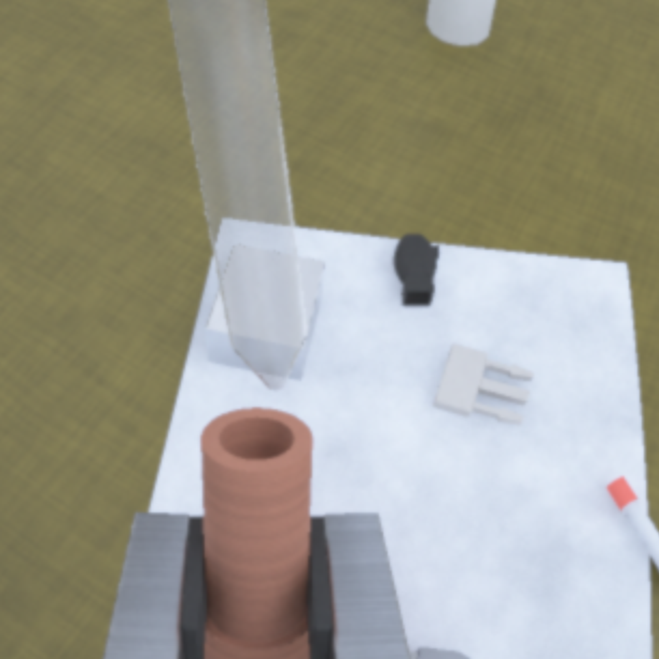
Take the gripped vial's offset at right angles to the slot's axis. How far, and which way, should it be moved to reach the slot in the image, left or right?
2.5 mm left
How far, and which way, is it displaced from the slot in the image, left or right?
2.5 mm right
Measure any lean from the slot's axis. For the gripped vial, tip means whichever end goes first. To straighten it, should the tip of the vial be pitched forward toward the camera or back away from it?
The tip should be pitched forward toward the camera.
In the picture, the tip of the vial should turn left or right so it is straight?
left
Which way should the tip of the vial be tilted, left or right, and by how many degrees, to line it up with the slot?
Left, 7 degrees
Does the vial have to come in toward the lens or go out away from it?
out
